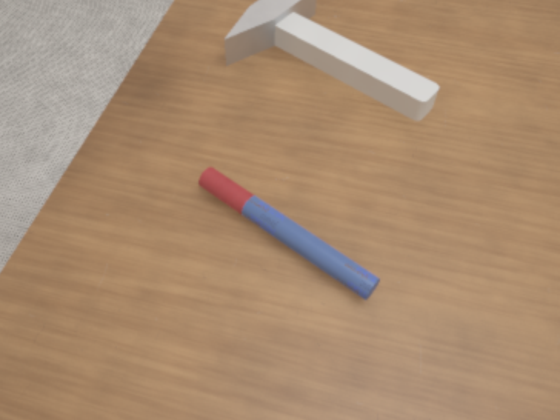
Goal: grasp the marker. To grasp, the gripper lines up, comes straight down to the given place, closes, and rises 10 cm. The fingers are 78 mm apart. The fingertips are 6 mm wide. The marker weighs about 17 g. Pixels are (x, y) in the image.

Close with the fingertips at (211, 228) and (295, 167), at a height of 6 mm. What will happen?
It's held firmly, and lifts cleanly.
